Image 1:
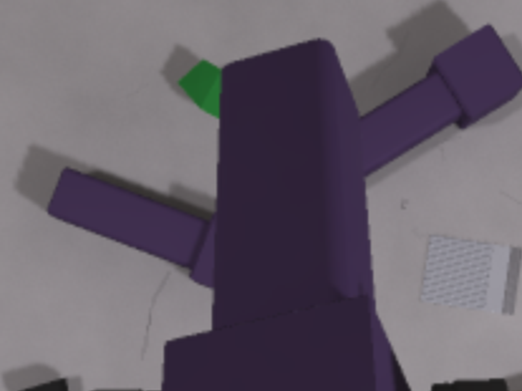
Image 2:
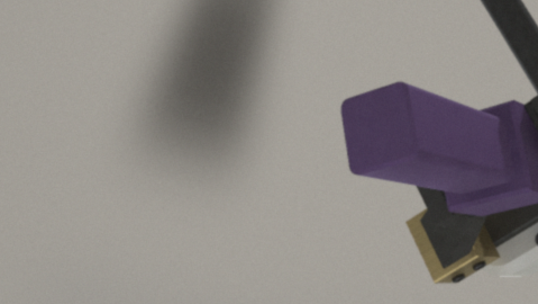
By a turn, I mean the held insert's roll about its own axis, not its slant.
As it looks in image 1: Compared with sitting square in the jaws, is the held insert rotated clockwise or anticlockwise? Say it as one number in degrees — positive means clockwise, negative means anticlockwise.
-18
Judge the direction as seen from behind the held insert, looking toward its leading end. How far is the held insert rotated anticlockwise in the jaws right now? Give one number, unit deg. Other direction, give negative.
18
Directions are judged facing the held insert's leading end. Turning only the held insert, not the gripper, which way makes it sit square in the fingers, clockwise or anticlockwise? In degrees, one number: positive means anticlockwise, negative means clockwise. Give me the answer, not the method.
18
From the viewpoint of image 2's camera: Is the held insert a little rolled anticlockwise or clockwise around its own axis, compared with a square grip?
clockwise
